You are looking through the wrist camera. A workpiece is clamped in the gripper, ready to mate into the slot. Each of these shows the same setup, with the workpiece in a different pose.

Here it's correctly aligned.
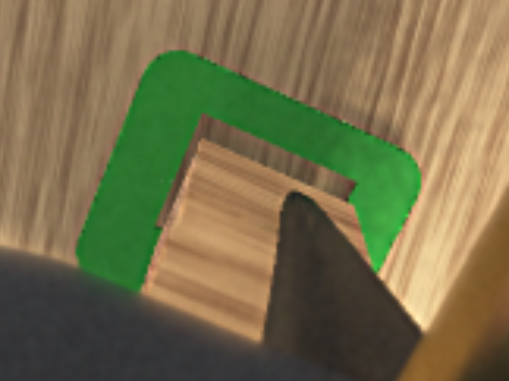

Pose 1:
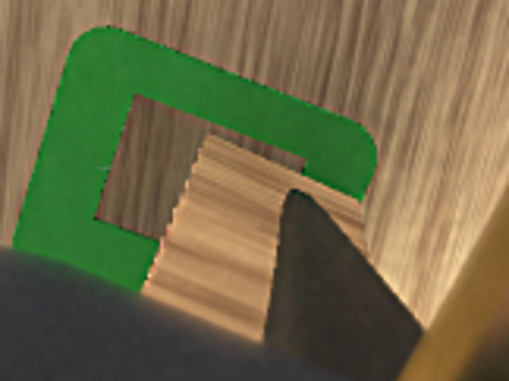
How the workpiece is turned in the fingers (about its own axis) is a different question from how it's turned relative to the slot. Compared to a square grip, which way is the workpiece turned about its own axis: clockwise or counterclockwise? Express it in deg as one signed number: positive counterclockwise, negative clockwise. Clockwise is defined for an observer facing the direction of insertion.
0.0

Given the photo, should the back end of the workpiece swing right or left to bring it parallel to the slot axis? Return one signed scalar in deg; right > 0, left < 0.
+1.9

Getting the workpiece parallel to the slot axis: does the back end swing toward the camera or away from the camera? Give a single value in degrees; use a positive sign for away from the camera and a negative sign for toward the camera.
-2.2

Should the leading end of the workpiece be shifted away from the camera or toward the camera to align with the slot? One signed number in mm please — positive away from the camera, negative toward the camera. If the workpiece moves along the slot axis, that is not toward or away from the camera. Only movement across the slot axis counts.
-3.8

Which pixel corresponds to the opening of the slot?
(199, 189)

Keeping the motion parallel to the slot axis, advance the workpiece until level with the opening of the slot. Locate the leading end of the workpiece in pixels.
(259, 217)

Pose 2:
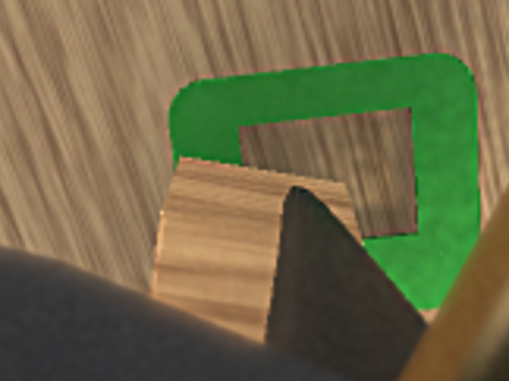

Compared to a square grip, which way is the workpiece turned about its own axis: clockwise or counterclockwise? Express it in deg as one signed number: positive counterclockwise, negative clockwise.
+14.6

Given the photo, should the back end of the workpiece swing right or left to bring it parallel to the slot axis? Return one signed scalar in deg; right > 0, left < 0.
-0.2

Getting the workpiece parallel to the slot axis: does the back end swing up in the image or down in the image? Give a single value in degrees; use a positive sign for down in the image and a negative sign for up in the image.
-1.1

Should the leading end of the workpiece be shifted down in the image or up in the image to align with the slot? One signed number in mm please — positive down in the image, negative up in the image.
-6.0

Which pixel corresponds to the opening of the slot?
(329, 181)

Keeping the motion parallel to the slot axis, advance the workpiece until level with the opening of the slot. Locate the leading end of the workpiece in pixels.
(254, 211)

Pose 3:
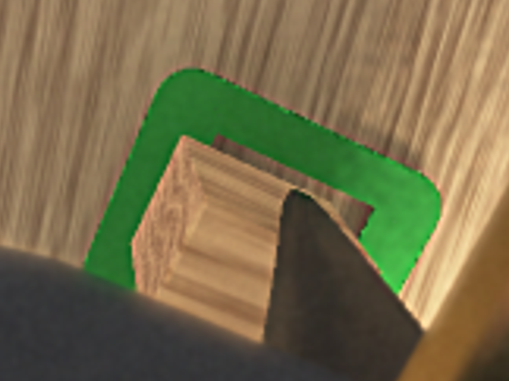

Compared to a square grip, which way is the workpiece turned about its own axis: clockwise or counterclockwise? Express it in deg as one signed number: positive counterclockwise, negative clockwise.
-3.0

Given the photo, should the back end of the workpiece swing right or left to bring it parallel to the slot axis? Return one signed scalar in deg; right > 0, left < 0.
-9.9

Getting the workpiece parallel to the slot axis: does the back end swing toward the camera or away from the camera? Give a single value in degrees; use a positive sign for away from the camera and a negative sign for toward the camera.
-1.7

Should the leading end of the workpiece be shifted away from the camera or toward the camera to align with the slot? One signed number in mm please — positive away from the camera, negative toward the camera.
+2.9

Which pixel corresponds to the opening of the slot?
(268, 229)

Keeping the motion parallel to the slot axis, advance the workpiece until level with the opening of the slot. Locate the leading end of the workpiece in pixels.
(231, 212)
